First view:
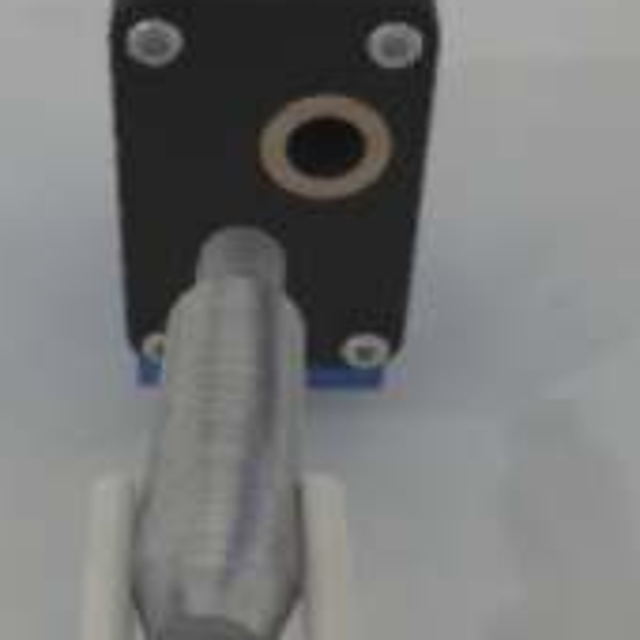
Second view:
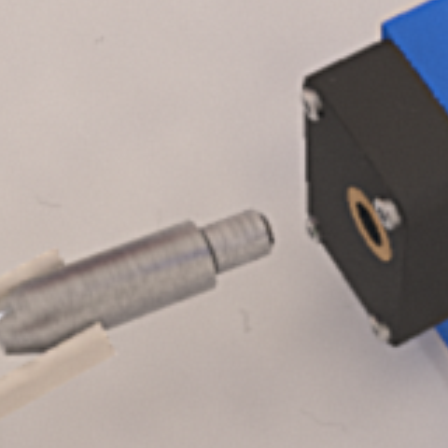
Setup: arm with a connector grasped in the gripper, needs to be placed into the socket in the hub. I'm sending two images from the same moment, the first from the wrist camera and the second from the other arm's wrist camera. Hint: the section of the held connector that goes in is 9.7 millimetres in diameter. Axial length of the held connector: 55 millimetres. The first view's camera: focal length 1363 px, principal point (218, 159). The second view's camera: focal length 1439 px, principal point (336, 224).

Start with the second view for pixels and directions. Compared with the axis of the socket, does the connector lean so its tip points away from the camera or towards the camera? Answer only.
away
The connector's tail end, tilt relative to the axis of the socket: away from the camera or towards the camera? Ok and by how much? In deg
towards, 6 degrees
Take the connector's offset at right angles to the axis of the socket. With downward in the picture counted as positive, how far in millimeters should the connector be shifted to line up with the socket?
+8.1 mm
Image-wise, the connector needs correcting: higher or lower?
Lower
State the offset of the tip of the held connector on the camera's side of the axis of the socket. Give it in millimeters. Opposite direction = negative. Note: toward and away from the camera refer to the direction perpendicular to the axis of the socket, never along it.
-6.1
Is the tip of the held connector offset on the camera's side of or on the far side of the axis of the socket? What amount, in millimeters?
far side, 6.1 mm
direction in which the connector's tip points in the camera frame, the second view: [0.88, -0.34, 0.34]
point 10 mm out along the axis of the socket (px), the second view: (324, 247)
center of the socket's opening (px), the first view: (325, 148)
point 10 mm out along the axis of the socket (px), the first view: (329, 201)
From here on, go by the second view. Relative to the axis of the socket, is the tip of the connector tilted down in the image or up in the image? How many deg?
down, 6 degrees
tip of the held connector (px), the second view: (266, 229)
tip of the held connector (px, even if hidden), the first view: (242, 255)
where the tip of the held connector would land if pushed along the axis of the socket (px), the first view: (243, 160)
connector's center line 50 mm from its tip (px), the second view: (20, 322)
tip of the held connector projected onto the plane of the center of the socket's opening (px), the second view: (342, 190)
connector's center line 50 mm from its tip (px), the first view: (212, 608)
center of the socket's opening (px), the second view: (369, 224)
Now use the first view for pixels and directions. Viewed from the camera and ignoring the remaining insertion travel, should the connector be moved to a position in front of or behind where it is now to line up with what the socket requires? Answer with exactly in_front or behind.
in_front
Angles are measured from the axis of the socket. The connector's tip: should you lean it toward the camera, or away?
toward
